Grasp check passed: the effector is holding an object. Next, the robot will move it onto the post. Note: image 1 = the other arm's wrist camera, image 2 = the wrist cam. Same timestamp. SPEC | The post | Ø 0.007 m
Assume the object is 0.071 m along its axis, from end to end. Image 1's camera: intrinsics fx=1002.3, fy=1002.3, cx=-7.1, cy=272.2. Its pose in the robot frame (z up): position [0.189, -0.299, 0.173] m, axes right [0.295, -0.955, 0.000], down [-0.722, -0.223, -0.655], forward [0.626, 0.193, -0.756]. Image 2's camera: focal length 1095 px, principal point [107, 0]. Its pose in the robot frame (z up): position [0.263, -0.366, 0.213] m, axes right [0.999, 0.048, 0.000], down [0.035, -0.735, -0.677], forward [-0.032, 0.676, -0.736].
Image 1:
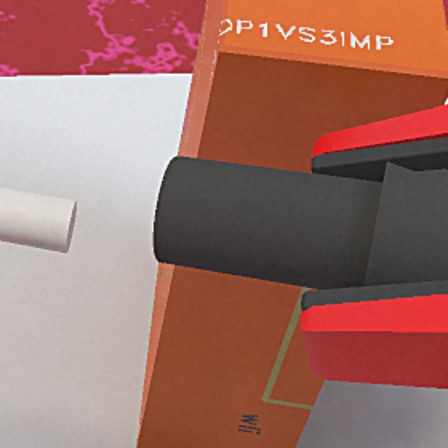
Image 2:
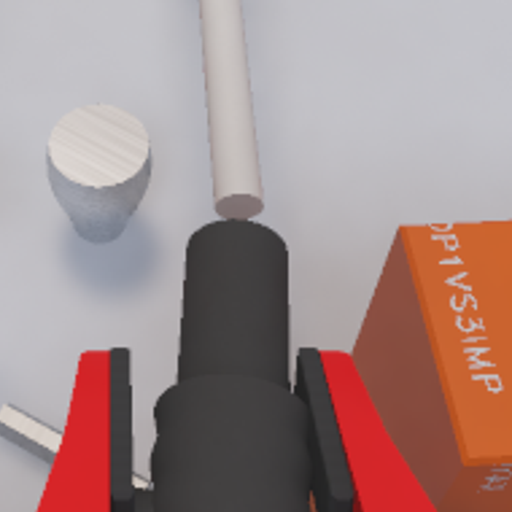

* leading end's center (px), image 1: [166, 208]
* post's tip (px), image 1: [71, 227]
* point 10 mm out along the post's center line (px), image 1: [148, 241]
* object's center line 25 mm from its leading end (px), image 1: [386, 242]
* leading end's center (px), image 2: [236, 250]
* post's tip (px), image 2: [239, 207]
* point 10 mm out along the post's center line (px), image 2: [245, 271]
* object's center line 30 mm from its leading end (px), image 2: [230, 474]
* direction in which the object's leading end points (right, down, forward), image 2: [0.11, -0.62, 0.77]
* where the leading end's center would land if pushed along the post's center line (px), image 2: [230, 174]
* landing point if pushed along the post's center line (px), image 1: [72, 192]
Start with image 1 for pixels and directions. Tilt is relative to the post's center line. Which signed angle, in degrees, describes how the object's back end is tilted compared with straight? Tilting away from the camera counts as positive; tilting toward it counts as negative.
-11°
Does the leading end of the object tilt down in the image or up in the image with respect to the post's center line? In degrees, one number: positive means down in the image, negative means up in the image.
1
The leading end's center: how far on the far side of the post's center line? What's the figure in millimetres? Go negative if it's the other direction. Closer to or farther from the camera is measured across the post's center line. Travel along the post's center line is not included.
-7.2
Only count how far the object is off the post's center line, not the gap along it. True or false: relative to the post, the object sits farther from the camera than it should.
False
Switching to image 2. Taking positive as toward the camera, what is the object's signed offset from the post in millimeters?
+8.4 mm
